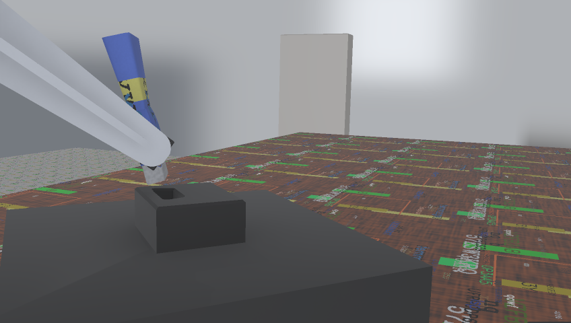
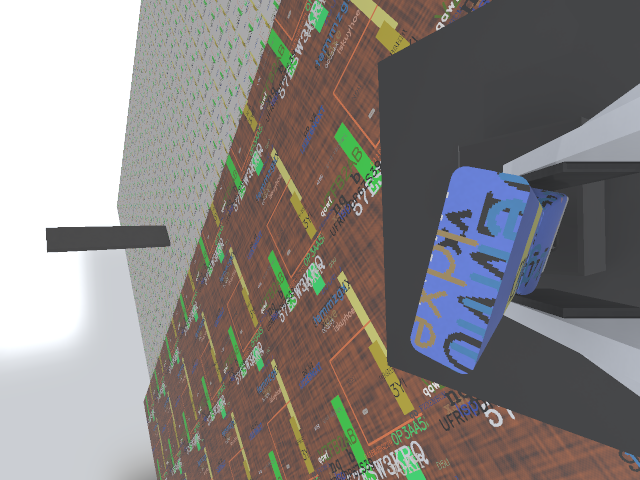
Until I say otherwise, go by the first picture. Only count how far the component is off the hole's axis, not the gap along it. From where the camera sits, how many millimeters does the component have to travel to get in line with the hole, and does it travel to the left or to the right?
4 mm, to the right

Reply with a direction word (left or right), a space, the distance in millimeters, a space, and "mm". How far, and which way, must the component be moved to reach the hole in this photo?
right 4 mm

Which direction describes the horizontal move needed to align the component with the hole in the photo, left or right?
Right

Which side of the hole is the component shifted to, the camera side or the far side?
The far side, 6 mm.

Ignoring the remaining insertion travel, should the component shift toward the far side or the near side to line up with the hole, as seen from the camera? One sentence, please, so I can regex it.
It should shift toward the near side.

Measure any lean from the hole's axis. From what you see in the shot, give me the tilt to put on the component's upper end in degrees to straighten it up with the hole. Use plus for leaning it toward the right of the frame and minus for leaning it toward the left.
13°

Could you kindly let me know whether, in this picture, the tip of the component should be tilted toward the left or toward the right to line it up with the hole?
The tip should be tilted toward the left.

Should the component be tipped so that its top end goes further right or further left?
right
